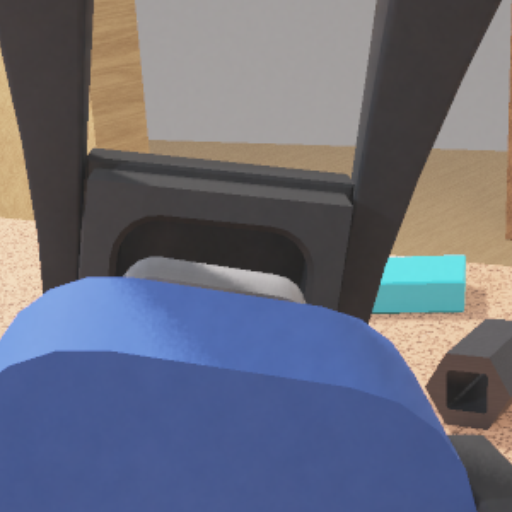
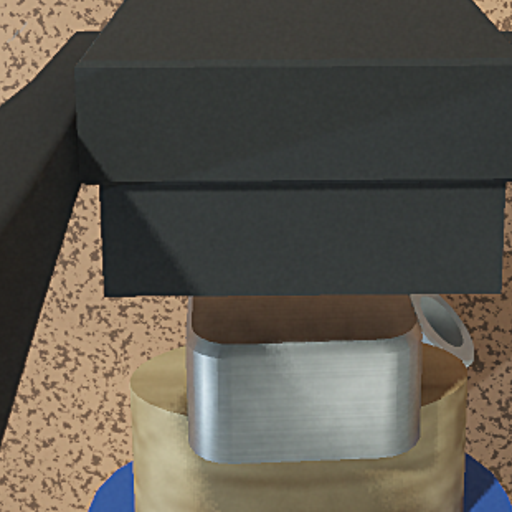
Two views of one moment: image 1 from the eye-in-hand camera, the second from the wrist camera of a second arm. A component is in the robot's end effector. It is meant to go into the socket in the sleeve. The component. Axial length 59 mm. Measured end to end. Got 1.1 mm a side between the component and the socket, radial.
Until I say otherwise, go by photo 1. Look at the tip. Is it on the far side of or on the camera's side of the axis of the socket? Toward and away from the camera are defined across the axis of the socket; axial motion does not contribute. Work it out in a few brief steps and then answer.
Photo 1: tip at (204, 353), socket at (206, 321)
Photo 2: tip at (299, 290), socket at (300, 219)
Let g be the gap along the axis, d the offset away from photo 1's camera, and s the offset to the right in photo 1
s ≈ -0.2 mm
In photo 1 it looks 4.6 mm out along the axis: 0.26 g + 0.97 d = 4.6
In photo 2 it looks 8.3 mm out along the axis: 0.93 g - 0.37 d + 0.03 s = 8.3
Solving: g = 9.8 mm, d = 2.1 mm
Answer: far side

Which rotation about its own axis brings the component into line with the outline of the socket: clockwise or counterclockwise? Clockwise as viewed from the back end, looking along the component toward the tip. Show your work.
Across its tip, its midline runs from (117, 340) to (290, 366)
Matched to the socket, that would run from (117, 344) to (290, 362)
So it's rolled about 3° clockwise
Answer: counterclockwise

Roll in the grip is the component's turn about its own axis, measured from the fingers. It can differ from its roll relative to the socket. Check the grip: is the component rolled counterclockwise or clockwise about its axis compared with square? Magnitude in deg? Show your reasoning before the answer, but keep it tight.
Across its tip, its midline runs from (117, 340) to (290, 366)
Square in the fingers, that would run from (117, 352) to (291, 354)
So it's rolled about 8° clockwise
Answer: clockwise, 8°
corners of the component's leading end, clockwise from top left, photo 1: (129, 254), (306, 282), (274, 446), (106, 421)
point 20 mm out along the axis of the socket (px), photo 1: (205, 360)
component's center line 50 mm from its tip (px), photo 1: (202, 492)
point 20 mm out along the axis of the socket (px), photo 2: (300, 377)
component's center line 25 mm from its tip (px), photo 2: (300, 477)
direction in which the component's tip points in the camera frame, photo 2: [0.00, -0.98, -0.22]
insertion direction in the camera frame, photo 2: [0.00, -0.98, -0.22]
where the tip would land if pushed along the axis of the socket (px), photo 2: (299, 212)
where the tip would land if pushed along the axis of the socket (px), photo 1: (204, 335)
